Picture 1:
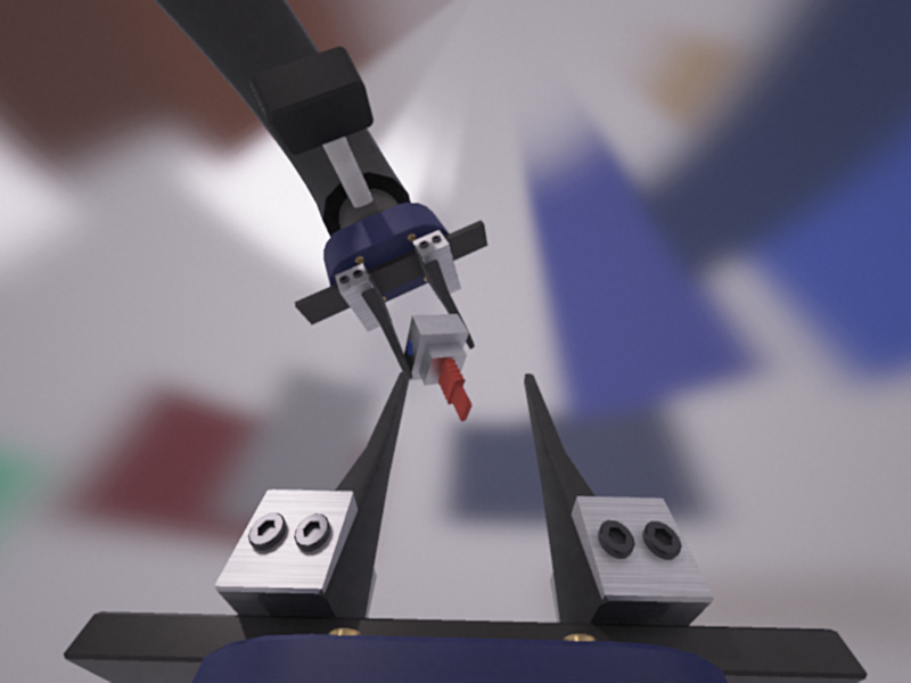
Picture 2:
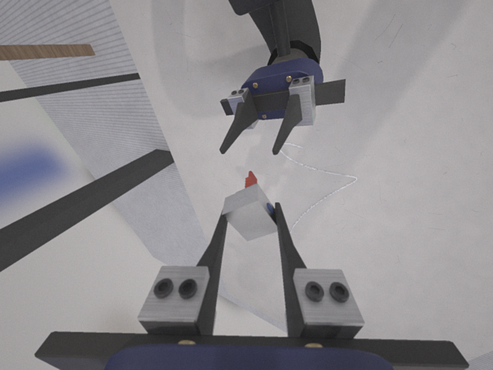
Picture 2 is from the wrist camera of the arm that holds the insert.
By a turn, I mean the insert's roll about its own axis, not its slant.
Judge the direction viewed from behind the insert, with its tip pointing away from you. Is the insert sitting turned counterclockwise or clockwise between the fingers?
Counterclockwise
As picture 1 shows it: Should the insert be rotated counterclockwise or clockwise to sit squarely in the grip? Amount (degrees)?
Counterclockwise, 30 deg
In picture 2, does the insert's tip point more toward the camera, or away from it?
Away
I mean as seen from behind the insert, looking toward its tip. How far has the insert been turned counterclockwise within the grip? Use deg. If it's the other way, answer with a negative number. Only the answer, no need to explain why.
30
